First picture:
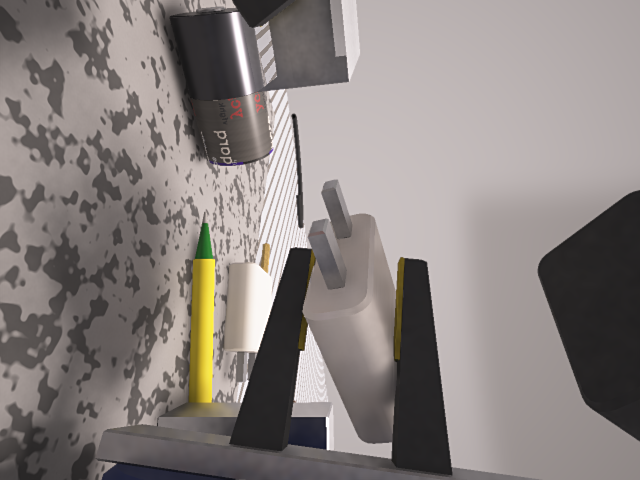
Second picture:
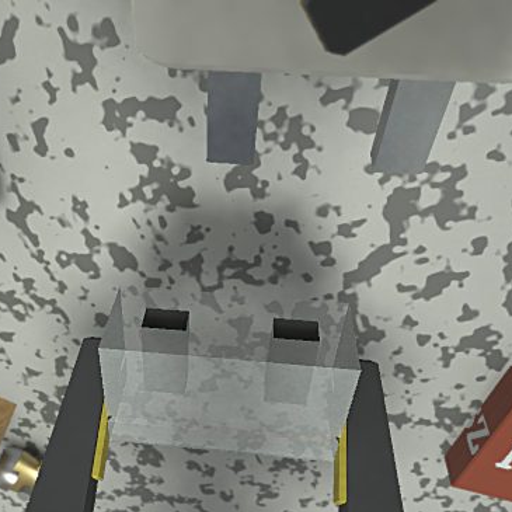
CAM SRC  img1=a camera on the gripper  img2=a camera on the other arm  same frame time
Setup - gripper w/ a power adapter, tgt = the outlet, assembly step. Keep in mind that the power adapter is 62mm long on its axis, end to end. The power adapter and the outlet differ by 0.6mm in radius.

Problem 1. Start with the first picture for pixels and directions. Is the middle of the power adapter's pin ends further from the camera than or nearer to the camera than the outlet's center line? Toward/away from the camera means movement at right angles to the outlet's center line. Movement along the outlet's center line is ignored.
nearer
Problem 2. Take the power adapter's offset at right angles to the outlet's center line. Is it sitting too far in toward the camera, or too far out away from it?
Too far in toward the camera
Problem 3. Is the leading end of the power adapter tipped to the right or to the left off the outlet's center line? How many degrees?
10.3° left
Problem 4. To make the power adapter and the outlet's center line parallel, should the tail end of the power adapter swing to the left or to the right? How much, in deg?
10.3° left
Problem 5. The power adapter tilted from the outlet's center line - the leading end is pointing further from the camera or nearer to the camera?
further
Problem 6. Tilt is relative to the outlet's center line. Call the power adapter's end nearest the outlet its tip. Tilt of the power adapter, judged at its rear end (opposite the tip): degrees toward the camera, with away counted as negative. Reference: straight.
1.6°
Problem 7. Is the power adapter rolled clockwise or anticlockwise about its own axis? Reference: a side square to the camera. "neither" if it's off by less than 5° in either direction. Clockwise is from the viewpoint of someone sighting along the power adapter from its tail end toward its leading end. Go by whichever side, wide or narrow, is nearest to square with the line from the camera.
anticlockwise
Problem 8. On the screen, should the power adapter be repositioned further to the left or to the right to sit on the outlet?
It should be repositioned further to the right.
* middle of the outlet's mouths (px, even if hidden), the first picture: (317, 69)
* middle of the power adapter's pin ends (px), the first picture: (323, 203)
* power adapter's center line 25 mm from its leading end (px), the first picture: (352, 283)
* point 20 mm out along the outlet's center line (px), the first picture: (328, 154)
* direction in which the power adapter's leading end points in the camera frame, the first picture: [-0.30, -0.84, -0.46]
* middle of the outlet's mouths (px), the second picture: (230, 324)
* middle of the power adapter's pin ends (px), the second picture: (311, 161)
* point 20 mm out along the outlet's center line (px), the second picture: (238, 219)
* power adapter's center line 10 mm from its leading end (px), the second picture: (325, 91)
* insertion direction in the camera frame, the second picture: [-0.02, 0.76, 0.65]
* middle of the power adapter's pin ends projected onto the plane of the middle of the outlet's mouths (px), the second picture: (285, 323)
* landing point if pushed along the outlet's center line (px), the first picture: (305, 77)
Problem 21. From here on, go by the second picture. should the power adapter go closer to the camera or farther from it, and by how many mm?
closer to the camera, 1.8 mm
